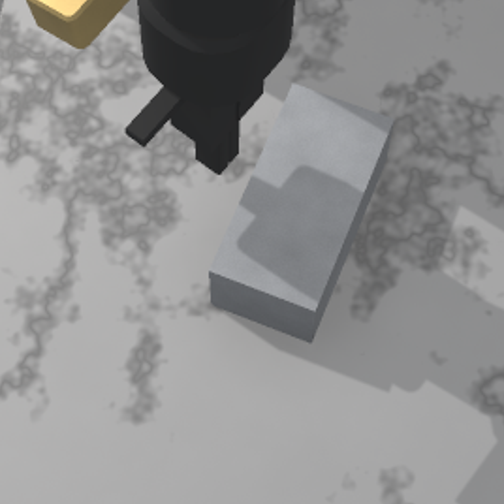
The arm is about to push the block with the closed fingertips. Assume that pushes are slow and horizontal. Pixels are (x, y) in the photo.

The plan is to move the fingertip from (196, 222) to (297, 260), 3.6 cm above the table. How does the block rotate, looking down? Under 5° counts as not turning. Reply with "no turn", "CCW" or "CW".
CCW
